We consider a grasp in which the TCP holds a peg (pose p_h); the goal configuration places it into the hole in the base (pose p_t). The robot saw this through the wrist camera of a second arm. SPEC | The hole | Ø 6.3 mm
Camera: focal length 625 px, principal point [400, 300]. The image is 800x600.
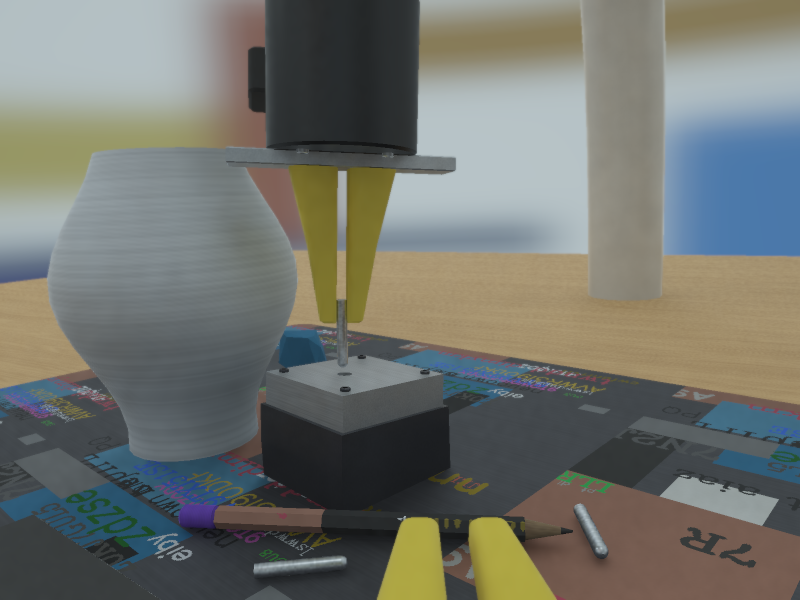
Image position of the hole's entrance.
[344, 374]
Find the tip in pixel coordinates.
[342, 367]
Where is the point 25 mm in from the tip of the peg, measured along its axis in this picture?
[341, 309]
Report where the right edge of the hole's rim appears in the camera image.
[352, 373]
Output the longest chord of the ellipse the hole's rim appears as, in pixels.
15 px
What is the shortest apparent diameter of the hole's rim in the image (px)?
3 px
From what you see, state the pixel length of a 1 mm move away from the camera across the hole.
0.6
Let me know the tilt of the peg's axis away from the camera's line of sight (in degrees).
77 degrees
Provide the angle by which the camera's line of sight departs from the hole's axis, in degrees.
77 degrees
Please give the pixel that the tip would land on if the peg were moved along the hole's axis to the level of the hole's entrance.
[342, 370]
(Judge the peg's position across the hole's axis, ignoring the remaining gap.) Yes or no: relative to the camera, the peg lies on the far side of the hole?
Yes
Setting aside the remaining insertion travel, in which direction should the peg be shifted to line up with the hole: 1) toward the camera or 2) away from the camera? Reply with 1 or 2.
1
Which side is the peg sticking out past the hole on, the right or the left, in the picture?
left
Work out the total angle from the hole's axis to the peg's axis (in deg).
1 degree
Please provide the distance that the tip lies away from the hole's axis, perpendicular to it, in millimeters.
6.0 mm
